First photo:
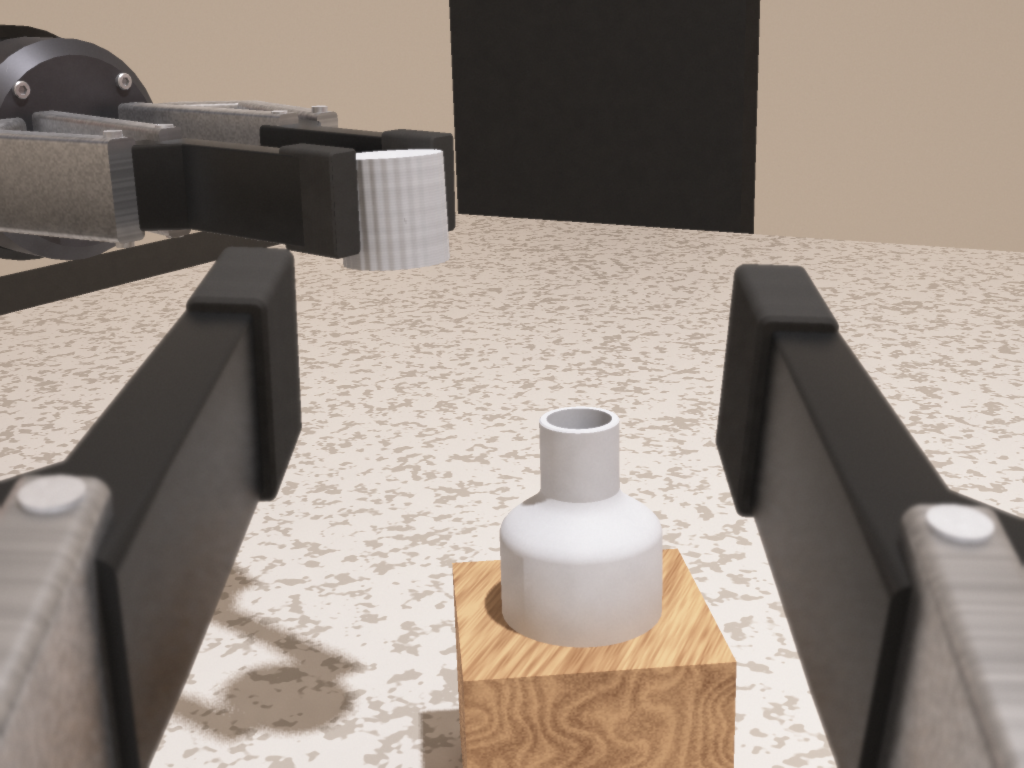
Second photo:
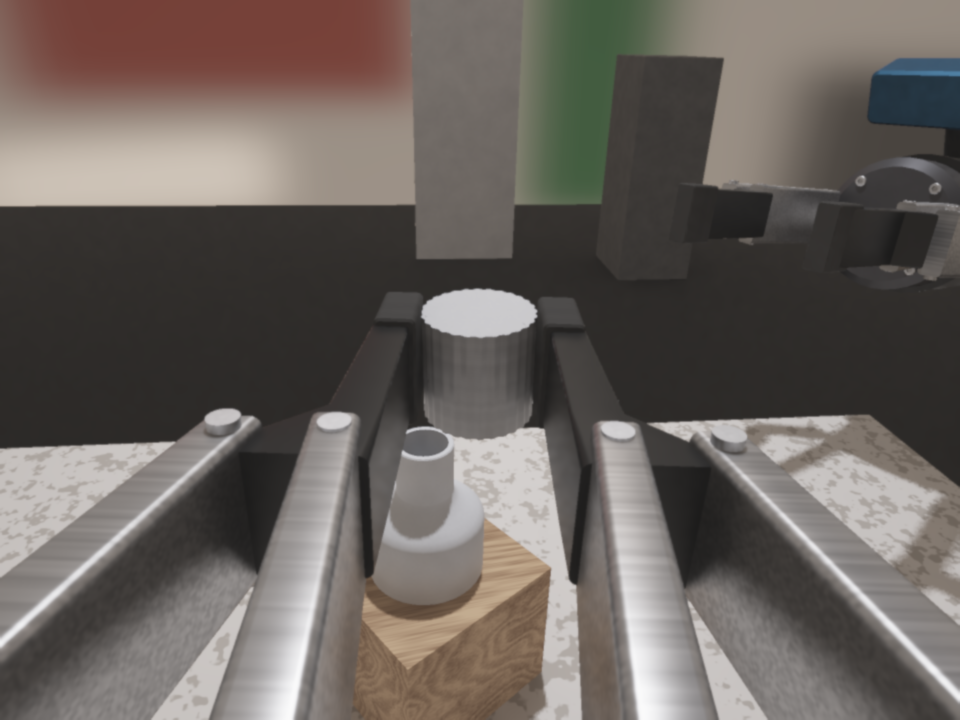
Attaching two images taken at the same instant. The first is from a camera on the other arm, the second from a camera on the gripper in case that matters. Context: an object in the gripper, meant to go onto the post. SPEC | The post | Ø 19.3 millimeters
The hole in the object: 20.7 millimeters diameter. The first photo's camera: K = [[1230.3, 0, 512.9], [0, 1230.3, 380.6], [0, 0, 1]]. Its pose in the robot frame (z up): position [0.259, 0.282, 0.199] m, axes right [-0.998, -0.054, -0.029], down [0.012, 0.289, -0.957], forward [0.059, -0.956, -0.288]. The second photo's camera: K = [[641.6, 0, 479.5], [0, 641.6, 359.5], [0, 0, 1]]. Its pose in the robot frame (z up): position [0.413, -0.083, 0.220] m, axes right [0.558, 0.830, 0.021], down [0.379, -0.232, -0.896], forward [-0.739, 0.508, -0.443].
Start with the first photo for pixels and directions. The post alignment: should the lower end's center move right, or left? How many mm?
42 mm right
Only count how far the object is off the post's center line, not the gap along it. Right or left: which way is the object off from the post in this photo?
It's off to the left.
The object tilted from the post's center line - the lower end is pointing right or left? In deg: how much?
1 deg right
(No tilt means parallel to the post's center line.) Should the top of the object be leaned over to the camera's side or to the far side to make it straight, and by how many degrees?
To the camera's side, 2 degrees.
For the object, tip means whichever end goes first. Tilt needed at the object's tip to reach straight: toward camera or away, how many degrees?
Away, 2°
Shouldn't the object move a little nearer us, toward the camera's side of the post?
Yes
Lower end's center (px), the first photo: [396, 261]
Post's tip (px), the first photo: [579, 418]
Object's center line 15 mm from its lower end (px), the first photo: [391, 199]
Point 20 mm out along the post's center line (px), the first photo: [578, 338]
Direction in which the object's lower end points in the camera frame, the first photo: [0.05, 0.97, 0.25]
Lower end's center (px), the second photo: [478, 408]
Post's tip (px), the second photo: [424, 442]
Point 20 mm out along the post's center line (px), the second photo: [423, 388]
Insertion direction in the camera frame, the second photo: [-0.02, 0.90, 0.44]
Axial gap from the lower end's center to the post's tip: 37 mm
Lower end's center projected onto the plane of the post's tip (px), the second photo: [475, 530]
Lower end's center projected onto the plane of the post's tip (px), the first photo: [405, 408]
